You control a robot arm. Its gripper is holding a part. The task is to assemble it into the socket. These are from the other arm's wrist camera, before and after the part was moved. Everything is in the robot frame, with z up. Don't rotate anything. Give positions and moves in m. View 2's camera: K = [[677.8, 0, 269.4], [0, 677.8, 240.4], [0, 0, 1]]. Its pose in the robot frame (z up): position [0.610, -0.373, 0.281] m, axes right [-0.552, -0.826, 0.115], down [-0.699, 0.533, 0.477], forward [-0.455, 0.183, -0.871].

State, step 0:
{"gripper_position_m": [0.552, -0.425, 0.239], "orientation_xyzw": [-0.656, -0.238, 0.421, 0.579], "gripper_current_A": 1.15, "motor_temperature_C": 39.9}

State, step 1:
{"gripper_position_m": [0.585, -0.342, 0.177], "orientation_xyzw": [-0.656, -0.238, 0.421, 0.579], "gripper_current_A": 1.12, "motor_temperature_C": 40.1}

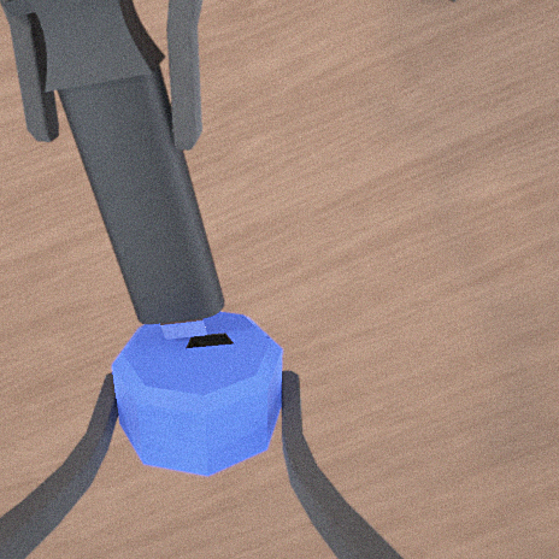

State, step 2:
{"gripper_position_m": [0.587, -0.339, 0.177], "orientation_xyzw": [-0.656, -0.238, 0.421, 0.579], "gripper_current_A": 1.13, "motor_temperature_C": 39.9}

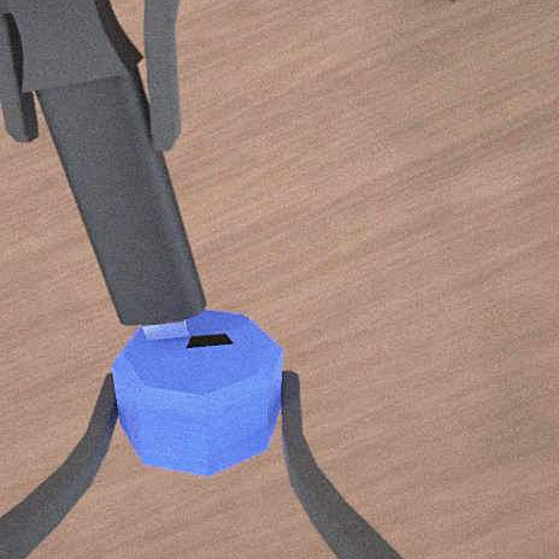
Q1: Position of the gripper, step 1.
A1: [0.585, -0.342, 0.177]
